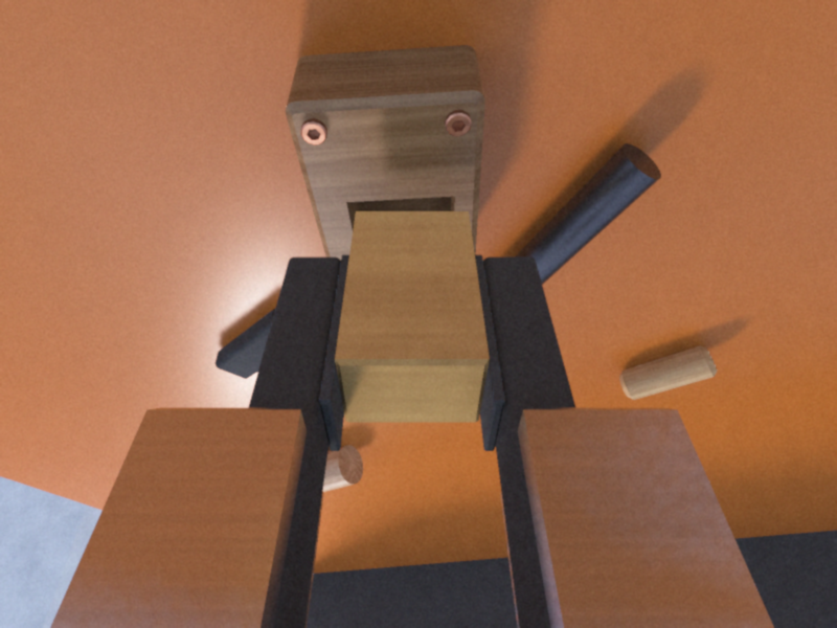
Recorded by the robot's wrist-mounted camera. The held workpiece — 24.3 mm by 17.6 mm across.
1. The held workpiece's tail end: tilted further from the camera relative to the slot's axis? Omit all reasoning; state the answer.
no
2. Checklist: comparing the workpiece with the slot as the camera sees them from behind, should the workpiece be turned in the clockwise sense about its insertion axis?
No
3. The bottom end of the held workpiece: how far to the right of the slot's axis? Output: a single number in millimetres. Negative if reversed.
2
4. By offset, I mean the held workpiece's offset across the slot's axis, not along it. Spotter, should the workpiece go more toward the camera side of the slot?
No
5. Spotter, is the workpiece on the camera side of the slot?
Yes
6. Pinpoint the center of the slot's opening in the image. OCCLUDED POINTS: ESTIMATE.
[403, 228]
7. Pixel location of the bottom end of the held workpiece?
[412, 242]
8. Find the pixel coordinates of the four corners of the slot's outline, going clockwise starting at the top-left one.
[346, 202], [454, 196], [454, 252], [357, 257]
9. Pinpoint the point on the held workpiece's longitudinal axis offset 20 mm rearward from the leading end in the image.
[412, 303]
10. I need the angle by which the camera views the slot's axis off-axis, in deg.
44
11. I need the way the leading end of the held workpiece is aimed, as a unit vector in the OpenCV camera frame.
[0.00, -0.71, 0.71]
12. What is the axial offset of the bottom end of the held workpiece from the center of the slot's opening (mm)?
11
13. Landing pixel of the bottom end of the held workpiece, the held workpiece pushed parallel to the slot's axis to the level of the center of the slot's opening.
[411, 210]
